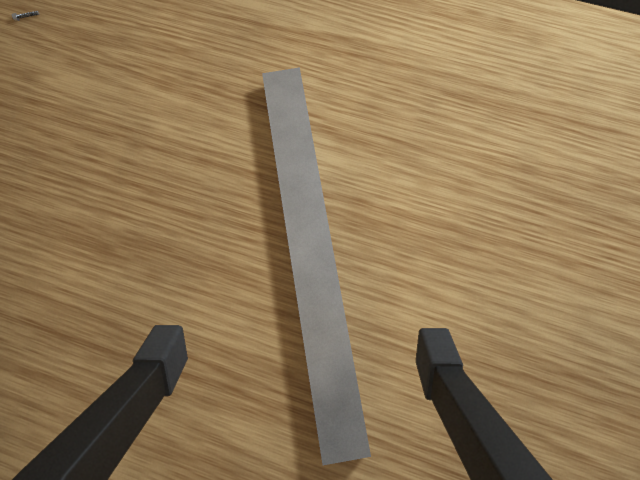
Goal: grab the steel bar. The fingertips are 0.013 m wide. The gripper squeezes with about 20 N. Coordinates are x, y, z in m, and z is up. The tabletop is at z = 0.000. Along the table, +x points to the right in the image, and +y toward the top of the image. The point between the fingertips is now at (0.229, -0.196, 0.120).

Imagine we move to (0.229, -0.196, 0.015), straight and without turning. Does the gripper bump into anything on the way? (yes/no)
no
